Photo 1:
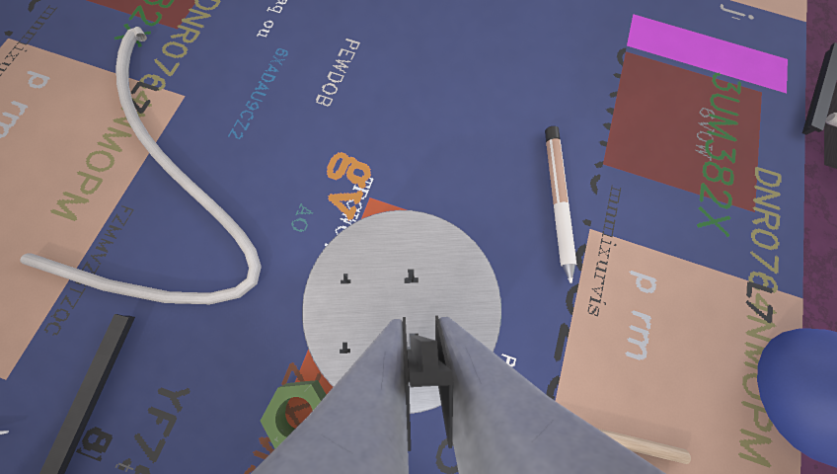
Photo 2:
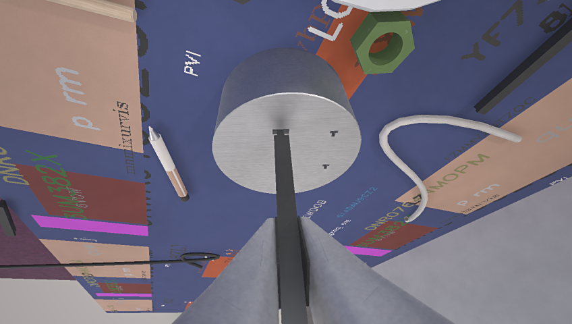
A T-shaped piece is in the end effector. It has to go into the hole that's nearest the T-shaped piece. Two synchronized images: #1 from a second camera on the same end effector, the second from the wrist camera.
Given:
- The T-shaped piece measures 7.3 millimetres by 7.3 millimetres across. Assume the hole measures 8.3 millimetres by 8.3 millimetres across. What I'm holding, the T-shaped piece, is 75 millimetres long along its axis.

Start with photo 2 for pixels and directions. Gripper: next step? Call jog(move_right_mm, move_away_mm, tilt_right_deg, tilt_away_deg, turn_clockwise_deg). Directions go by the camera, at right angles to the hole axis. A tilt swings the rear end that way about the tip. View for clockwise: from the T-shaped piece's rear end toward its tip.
jog(-0.1, 0.2, 0, 0, 0)
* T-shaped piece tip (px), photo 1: x=414, y=345
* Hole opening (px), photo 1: x=414, y=344
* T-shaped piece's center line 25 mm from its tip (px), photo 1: x=417, y=348
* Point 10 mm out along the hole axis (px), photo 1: x=415, y=345
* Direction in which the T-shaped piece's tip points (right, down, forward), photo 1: [-0.04, 0.28, 0.96]
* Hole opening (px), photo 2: x=280, y=135
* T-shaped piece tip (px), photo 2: x=281, y=140
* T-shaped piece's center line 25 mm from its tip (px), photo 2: x=284, y=182
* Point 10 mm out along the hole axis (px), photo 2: x=281, y=149
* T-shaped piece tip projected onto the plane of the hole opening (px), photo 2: x=281, y=135
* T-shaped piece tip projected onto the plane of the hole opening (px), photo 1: x=413, y=344
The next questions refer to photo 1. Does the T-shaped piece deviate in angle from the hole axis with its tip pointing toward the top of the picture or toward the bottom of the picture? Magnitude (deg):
0°
